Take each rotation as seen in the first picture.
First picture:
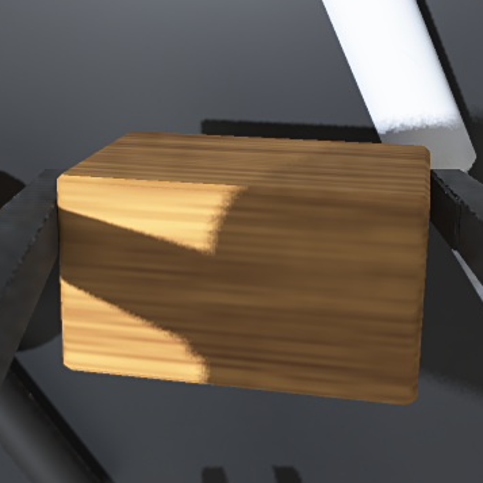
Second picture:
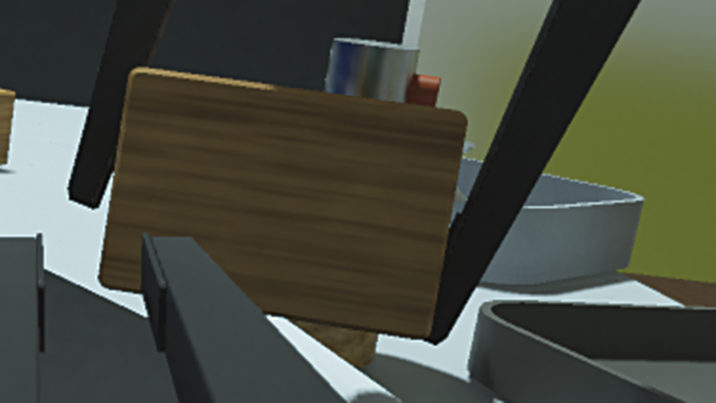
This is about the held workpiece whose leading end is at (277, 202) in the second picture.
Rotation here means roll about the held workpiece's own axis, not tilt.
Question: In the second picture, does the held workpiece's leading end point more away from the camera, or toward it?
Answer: Toward
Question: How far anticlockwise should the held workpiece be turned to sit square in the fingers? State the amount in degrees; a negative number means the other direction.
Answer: 12.8
